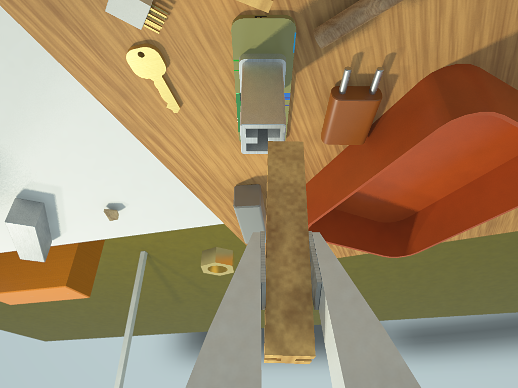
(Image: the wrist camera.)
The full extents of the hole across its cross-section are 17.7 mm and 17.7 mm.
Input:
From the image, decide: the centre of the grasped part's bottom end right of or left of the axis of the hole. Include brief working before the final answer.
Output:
Tip at (284, 152), hole at (262, 140)
Gap along the axis ≈ 9.5 mm
Pushed straight in, it lands at (283, 138)
Its miss has a component of 21.1 px right
Scale that way ≈ 1.92 px/mm
Offset = 21.1 / 1.92 = 11.0 mm
So: right
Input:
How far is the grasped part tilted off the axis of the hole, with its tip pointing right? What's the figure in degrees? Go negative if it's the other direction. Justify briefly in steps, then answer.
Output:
Tip at (284, 152)
50 mm back along its center line: (286, 242)
If it were straight, that would be at (289, 242)
The difference has a component of 2.9 px left
At about 2.33 px/mm, that's 2.9 / 2.33 = 1.2 mm
Its back end leans asin(1.2 / 50) = 1° that way, so its tip points right
So: 1
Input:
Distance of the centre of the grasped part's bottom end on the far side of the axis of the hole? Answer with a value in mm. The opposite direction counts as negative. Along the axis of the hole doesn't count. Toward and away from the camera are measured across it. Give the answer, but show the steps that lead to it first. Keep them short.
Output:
Tip at (284, 152), hole at (262, 140)
Gap along the axis ≈ 9.5 mm
Pushed straight in, it lands at (283, 138)
Its miss has a component of 1.1 px closer to the camera
Scale that way ≈ 1.29 px/mm
Offset = 1.1 / 1.29 = 0.9 mm
So: -0.9
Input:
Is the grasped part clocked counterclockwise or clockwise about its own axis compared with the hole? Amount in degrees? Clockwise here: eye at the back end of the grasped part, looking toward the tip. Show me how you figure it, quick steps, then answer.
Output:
Across its tip, its midline runs from (267, 152) to (301, 153)
Matched to the hole, that would run from (267, 152) to (301, 153)
So it's rolled about 0°
So: 0°
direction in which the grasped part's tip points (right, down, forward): [0.03, -0.84, 0.55]
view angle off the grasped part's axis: 50°
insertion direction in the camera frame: [0.00, -0.84, 0.55]
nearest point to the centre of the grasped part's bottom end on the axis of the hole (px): (262, 154)
